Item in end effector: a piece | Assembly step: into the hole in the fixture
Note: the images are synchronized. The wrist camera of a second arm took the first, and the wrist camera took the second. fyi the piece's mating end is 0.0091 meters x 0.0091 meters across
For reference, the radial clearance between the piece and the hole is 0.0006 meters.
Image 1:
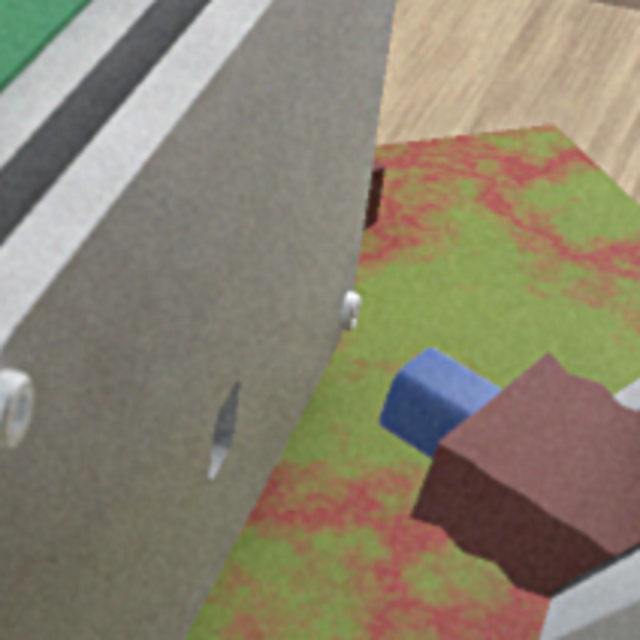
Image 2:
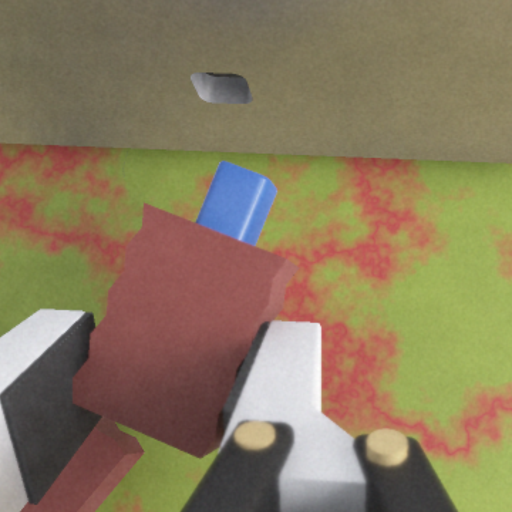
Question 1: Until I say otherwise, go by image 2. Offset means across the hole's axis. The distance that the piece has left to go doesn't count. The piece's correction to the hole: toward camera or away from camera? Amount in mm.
Away from camera, 8.8 mm.

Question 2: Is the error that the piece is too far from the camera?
No

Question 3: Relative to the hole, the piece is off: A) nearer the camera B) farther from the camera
A

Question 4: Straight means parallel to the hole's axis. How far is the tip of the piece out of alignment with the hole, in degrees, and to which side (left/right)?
16 degrees, right

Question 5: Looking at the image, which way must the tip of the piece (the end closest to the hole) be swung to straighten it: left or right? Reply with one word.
left

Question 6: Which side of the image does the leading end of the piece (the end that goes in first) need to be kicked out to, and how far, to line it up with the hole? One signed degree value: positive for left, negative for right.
16°

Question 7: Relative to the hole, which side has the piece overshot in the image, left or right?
Right

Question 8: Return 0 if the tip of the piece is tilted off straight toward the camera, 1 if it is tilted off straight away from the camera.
0
